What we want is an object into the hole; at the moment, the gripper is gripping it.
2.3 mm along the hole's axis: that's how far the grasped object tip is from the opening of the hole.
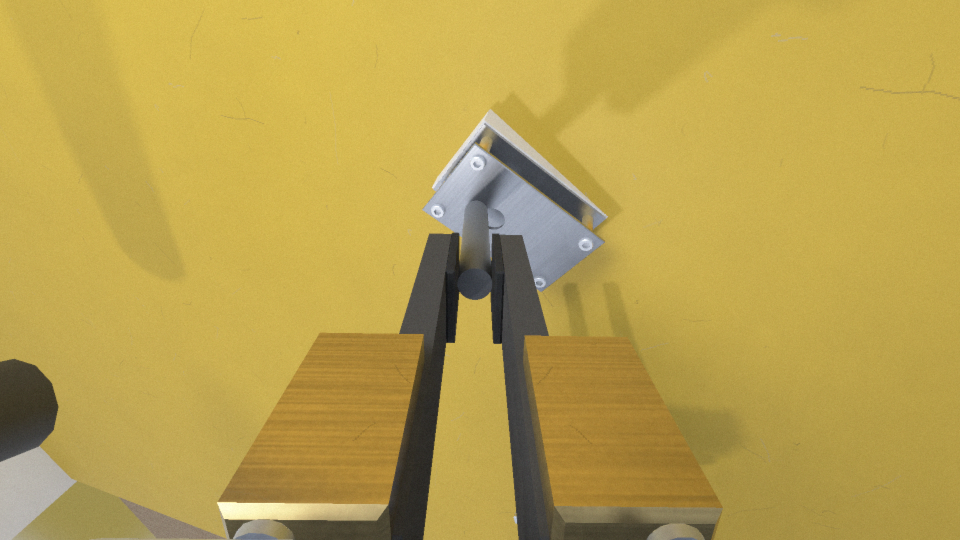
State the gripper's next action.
Swing the object's rear end 6.1° left and 21.1° to the far side, pivoting on its leading end. Move the object 0.0075 m right and 0.0024 m to the far side. Then guide it straight in.
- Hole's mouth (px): (492, 219)
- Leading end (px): (476, 211)
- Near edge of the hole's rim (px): (495, 209)
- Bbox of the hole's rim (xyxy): [479, 208, 504, 229]
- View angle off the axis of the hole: 36.5°
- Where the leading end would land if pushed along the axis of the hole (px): (477, 208)
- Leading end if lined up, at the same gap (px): (491, 222)
